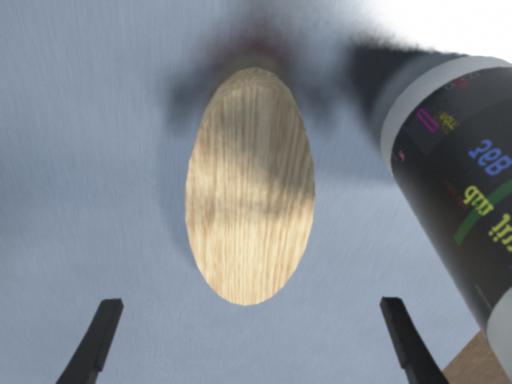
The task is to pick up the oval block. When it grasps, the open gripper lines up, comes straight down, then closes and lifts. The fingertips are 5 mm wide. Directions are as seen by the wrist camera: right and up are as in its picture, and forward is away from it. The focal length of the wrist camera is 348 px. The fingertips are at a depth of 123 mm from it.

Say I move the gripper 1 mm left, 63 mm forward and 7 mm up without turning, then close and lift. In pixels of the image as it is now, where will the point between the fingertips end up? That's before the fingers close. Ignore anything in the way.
[251, 250]

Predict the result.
It's held firmly, and lifts cleanly.
